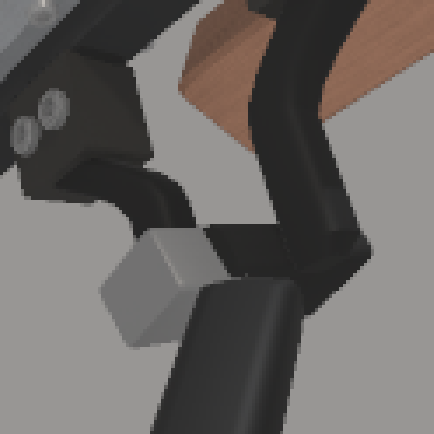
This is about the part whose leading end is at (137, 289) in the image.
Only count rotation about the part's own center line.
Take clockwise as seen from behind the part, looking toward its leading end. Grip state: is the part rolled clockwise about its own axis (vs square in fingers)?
yes
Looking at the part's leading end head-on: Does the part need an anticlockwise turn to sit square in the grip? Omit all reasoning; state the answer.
no
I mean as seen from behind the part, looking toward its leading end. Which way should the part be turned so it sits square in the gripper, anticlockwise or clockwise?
anticlockwise
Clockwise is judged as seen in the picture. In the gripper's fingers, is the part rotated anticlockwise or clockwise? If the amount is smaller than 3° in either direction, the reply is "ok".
anticlockwise
